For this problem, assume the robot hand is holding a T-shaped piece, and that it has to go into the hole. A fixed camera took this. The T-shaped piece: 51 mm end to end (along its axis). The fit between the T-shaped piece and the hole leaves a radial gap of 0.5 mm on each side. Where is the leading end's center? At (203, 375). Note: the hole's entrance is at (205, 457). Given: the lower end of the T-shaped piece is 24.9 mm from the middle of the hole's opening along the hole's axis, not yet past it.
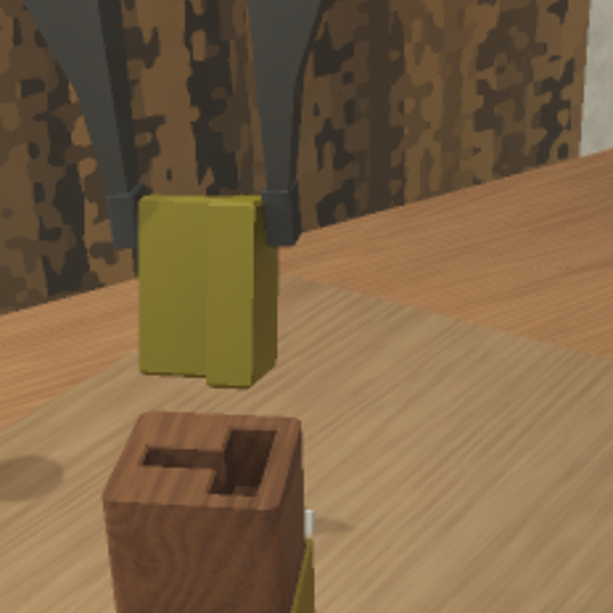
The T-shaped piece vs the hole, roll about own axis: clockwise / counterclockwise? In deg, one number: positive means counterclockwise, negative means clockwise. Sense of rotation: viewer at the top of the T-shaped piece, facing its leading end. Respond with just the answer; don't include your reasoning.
-2

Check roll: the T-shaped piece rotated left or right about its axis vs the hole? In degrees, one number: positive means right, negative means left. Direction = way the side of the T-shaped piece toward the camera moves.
-2

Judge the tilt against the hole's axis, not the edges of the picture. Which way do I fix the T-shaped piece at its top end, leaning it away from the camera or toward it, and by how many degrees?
Toward the camera, 18°

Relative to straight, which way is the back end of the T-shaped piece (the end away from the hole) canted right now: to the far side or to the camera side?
Far side

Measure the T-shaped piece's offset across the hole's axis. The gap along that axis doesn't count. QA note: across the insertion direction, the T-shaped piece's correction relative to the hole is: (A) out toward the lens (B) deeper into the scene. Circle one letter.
A

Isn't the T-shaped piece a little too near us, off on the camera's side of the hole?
No

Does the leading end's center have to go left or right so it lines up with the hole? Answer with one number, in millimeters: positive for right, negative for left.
-1

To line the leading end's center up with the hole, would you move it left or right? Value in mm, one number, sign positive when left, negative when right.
1

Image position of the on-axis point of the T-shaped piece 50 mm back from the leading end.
(205, 201)

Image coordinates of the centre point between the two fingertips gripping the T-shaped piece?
(207, 241)

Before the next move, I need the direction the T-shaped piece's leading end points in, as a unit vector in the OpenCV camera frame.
[-0.02, 0.98, 0.20]

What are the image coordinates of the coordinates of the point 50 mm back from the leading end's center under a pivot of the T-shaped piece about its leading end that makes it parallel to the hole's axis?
(191, 214)

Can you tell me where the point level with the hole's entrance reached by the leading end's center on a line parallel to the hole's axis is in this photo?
(209, 449)

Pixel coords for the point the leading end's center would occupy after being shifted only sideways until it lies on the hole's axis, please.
(199, 383)

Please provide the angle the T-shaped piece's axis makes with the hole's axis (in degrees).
18°
